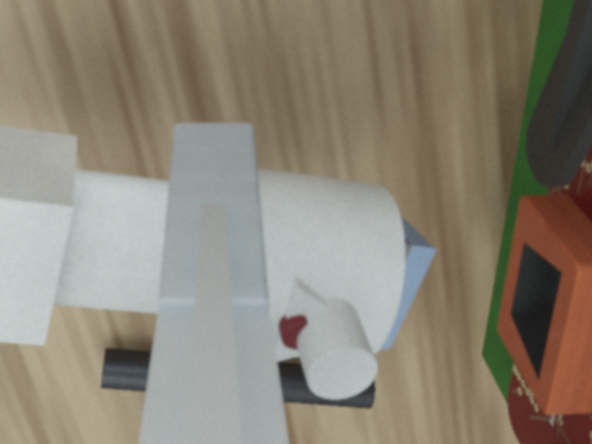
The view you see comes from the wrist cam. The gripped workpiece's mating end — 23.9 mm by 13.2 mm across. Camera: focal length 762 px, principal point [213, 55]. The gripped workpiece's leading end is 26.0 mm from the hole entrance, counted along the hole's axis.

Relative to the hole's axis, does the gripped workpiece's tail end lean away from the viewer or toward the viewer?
toward
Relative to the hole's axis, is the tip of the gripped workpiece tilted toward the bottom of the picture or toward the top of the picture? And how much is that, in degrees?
down, 7 deg
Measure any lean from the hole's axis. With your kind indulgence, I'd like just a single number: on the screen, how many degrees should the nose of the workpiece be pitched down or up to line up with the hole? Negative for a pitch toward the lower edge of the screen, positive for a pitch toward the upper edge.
+7°
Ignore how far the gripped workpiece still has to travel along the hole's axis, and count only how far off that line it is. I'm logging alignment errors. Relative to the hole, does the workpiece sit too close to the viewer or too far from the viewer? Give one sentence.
It sits too close to the viewer.
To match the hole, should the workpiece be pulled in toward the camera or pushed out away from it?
Pushed out
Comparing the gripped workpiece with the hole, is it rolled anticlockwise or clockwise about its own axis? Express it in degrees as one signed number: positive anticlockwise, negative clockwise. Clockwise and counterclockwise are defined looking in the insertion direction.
-4
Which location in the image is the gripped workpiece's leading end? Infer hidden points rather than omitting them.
[400, 275]
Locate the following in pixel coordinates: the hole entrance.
[532, 302]
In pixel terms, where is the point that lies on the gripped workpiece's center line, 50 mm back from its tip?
[133, 246]
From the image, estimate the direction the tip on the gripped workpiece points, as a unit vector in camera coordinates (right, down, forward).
[0.96, 0.16, 0.22]
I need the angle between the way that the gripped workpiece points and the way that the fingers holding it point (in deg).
83 deg
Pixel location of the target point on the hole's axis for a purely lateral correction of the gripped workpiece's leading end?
[397, 308]
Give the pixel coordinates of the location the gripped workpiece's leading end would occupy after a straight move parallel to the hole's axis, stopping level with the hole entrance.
[538, 269]
